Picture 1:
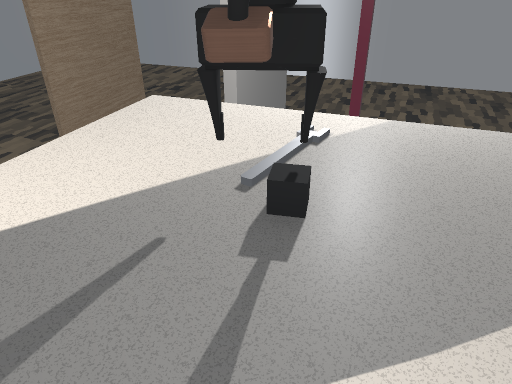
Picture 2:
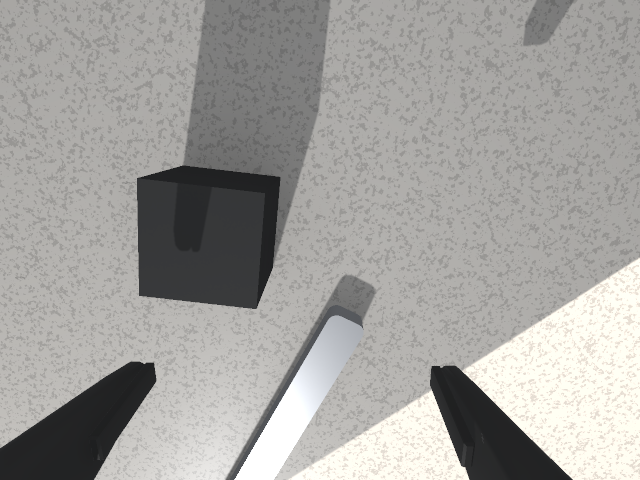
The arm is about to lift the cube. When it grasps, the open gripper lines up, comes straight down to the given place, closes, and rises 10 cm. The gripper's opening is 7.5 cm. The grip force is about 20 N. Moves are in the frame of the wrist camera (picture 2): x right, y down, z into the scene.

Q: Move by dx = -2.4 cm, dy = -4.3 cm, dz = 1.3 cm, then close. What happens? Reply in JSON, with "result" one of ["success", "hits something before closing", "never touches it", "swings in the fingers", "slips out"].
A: {"result": "success"}

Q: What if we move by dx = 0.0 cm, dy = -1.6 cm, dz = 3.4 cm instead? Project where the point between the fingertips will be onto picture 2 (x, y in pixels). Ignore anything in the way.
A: [299, 297]

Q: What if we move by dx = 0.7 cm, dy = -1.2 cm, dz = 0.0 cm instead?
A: [319, 329]

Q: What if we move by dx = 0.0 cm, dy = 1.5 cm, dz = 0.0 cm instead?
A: [292, 427]

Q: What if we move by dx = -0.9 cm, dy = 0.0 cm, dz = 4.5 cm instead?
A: [277, 333]

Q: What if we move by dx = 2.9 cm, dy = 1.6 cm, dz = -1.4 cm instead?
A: [408, 462]

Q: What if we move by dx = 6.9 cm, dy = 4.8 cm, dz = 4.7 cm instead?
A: [475, 455]
